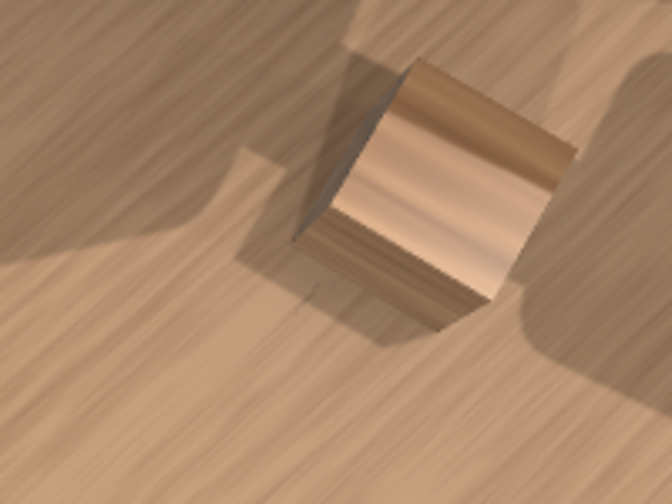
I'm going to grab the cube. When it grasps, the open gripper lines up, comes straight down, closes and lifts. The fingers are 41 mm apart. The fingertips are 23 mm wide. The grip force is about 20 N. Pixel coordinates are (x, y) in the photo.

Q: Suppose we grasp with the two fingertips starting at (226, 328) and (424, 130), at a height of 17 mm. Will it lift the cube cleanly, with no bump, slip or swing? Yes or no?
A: No
